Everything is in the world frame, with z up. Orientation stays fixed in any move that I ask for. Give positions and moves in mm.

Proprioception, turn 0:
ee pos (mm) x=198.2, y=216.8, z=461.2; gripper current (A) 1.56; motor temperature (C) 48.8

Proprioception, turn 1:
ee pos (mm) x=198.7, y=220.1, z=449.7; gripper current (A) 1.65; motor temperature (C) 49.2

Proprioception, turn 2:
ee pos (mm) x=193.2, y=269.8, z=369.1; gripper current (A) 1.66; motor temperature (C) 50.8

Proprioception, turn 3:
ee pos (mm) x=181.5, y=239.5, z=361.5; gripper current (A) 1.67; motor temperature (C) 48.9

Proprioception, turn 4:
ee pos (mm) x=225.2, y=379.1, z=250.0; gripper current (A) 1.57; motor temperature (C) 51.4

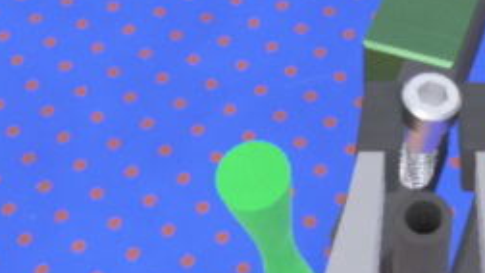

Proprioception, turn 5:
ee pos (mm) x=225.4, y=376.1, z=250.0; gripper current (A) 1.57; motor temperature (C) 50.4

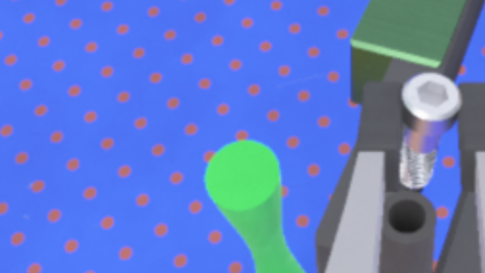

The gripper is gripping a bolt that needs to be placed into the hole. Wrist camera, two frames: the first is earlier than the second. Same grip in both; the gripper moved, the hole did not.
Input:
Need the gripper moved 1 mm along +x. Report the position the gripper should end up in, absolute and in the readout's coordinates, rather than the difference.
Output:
x=226.4, y=376.1, z=250.0
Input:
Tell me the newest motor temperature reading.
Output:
50.4 C
